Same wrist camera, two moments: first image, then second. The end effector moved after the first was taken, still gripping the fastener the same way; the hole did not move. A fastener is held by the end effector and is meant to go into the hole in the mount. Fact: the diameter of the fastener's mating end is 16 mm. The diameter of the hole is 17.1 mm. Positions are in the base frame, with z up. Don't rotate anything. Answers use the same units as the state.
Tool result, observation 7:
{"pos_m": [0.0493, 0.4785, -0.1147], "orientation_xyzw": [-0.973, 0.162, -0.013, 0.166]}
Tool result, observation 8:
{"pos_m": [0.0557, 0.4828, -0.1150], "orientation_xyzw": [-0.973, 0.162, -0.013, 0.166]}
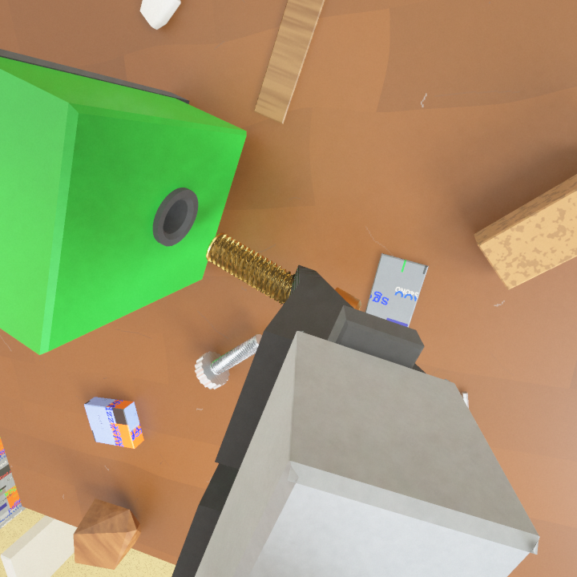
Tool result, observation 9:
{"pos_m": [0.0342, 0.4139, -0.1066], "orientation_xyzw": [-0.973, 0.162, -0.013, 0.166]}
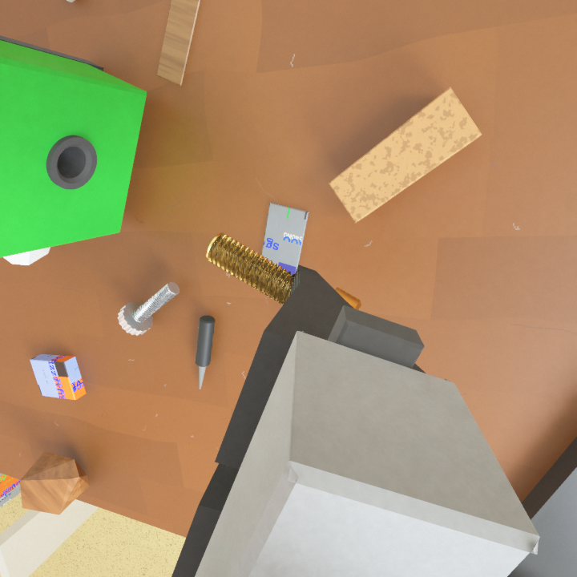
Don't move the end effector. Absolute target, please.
[0.0342, 0.4139, -0.1066]

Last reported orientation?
[-0.973, 0.162, -0.013, 0.166]
